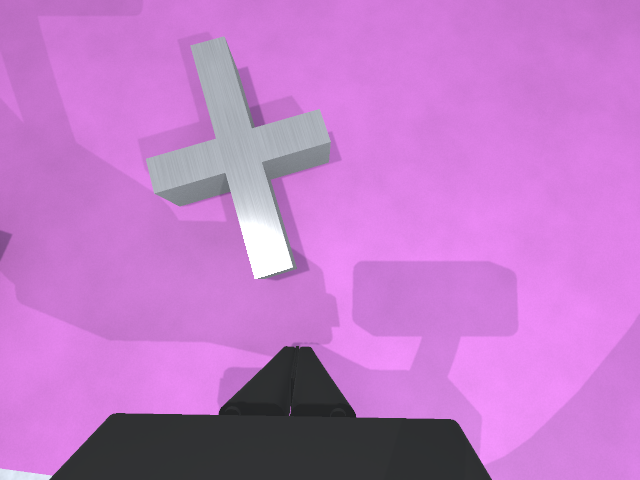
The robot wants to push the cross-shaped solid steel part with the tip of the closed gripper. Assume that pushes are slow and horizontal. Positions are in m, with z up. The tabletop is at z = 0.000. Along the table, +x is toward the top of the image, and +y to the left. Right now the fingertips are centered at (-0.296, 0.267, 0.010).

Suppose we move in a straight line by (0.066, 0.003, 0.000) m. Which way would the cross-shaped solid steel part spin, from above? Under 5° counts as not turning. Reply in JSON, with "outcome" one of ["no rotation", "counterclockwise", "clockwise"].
{"outcome": "counterclockwise"}

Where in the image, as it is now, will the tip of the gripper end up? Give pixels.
(293, 229)

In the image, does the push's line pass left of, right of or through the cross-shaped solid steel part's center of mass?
Right of it

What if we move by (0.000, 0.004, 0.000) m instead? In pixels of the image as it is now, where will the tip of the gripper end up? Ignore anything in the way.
(289, 359)

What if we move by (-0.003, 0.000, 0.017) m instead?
(294, 378)
